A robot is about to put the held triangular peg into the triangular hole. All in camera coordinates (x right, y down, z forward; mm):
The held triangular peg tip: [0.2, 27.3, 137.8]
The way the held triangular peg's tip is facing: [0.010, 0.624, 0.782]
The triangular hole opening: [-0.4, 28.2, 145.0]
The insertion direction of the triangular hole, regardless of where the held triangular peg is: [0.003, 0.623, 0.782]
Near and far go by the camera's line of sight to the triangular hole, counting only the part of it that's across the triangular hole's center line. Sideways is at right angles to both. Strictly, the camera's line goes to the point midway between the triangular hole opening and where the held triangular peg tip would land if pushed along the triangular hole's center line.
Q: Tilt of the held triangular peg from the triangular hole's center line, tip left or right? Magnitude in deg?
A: 0 degrees
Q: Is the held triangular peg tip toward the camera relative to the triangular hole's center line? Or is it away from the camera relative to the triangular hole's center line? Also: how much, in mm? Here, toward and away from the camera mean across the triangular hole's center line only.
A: toward, 3.8 mm
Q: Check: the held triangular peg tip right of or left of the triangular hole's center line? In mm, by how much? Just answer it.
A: right, 0.6 mm
